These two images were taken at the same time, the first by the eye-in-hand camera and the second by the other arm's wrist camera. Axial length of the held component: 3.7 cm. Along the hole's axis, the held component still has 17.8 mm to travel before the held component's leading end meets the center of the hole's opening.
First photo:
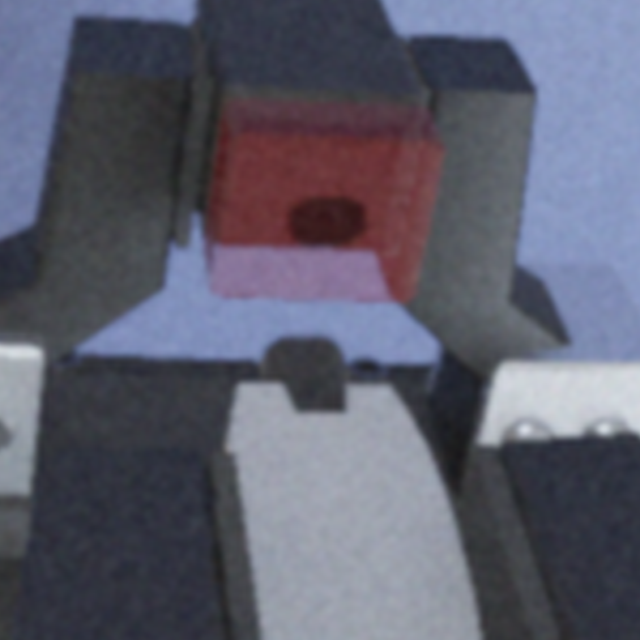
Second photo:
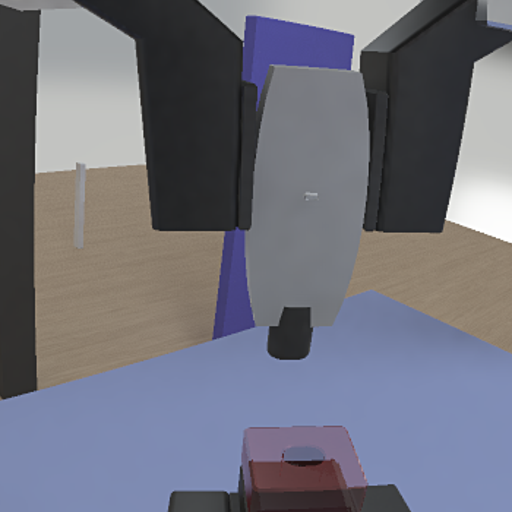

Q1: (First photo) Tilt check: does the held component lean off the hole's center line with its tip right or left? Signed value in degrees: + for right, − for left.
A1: 0.9
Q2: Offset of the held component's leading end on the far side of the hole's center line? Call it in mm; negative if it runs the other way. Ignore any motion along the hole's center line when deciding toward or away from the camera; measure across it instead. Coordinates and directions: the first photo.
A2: -1.8
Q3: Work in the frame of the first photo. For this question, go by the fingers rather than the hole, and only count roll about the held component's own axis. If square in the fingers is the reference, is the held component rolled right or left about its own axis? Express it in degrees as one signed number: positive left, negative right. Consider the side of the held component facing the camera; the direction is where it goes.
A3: -2.5
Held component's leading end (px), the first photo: [301, 357]
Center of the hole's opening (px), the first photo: [326, 224]
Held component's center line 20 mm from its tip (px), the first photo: [341, 568]
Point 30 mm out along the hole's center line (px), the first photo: [392, 476]
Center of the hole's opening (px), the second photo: [303, 454]
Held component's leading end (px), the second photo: [287, 351]
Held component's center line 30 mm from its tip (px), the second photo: [311, 129]
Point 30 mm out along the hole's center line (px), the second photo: [330, 268]
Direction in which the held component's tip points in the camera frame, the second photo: [-0.01, 0.92, 0.40]
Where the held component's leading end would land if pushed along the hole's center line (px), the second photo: [274, 454]
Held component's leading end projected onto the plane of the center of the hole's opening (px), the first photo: [271, 219]
